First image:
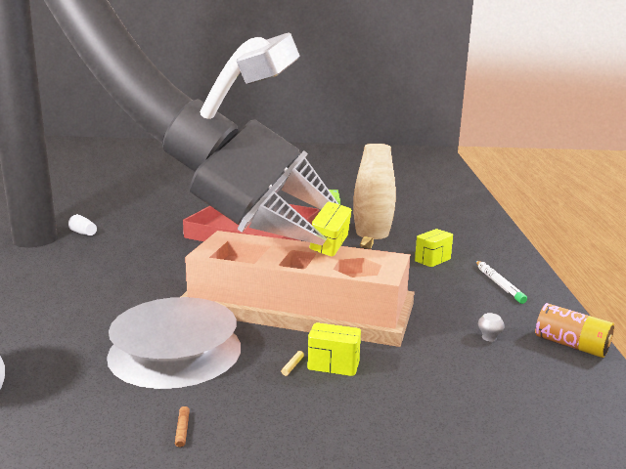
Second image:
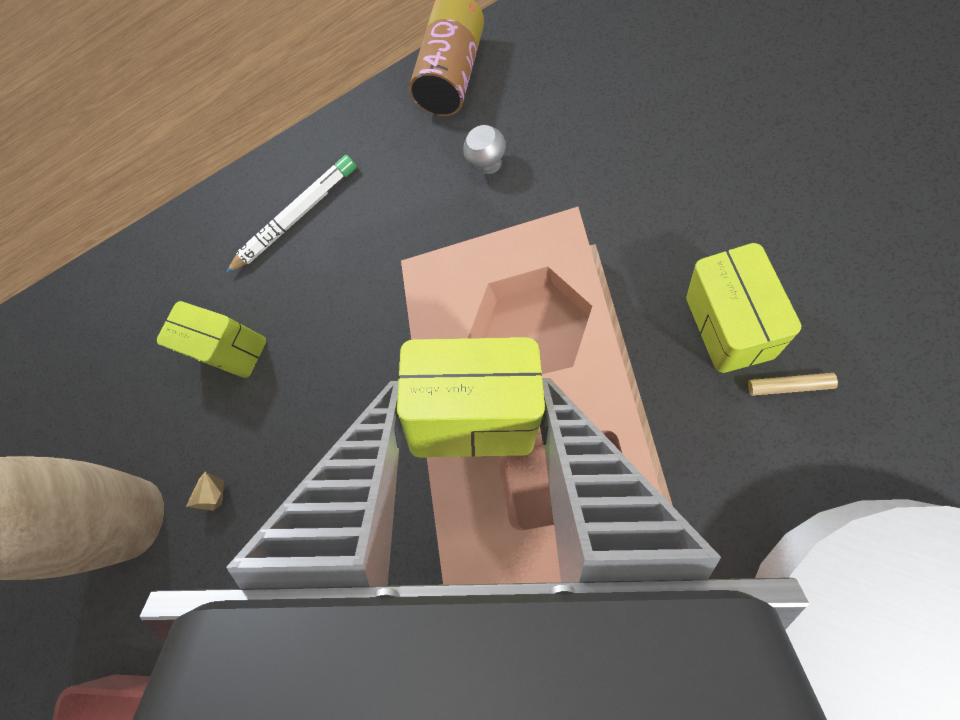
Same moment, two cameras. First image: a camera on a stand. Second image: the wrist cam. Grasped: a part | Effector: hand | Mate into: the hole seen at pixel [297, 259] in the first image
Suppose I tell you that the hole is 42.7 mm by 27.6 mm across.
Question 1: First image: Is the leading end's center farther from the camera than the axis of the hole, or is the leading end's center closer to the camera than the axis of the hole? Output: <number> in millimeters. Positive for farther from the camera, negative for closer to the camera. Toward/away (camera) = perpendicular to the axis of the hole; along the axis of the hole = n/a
18.3

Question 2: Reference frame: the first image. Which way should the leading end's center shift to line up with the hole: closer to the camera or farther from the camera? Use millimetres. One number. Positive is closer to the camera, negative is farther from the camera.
18.3

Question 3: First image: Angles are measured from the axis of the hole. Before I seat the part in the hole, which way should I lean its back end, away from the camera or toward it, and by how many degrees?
Away from the camera, by 18 degrees.

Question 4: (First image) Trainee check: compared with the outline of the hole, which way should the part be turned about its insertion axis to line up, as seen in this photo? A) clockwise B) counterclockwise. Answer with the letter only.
B

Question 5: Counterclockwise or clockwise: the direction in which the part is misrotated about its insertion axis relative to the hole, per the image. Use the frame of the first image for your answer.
clockwise

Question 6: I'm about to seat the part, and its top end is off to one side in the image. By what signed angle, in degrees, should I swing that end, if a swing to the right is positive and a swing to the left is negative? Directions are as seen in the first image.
-4°

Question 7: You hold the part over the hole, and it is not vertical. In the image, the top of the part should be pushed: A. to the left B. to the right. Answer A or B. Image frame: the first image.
A

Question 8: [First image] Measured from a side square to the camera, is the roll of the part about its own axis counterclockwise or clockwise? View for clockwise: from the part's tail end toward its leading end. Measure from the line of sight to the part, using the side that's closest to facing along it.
Clockwise
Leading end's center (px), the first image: (328, 241)
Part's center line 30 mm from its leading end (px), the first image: (332, 217)
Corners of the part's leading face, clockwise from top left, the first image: (324, 225), (348, 233), (333, 257), (308, 248)
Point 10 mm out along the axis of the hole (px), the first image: (298, 249)
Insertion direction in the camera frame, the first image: [-0.02, 0.94, 0.35]
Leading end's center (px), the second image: (471, 419)
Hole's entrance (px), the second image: (563, 480)
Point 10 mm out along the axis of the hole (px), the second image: (560, 477)
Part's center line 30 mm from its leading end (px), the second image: (470, 379)
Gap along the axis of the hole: 13.0 mm
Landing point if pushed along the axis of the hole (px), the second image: (480, 426)
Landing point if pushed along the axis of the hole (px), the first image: (328, 252)
